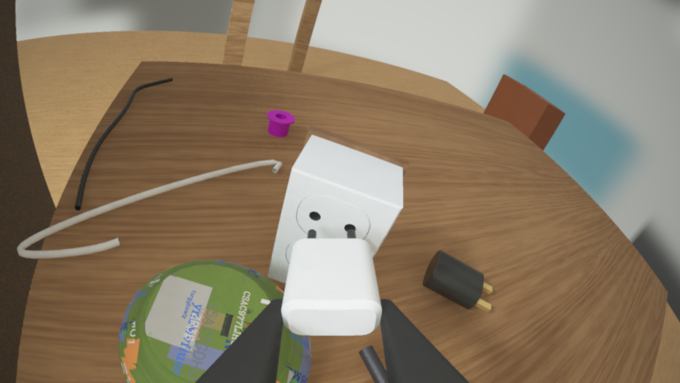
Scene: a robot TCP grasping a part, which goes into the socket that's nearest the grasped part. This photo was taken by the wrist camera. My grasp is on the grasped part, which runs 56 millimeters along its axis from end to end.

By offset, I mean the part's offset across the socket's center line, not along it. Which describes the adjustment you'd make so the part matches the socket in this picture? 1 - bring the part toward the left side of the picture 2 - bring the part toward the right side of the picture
1
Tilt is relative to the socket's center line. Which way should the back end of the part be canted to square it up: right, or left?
It should be canted left.
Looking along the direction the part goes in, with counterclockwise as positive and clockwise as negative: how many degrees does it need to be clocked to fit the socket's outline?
-17°
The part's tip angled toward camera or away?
away
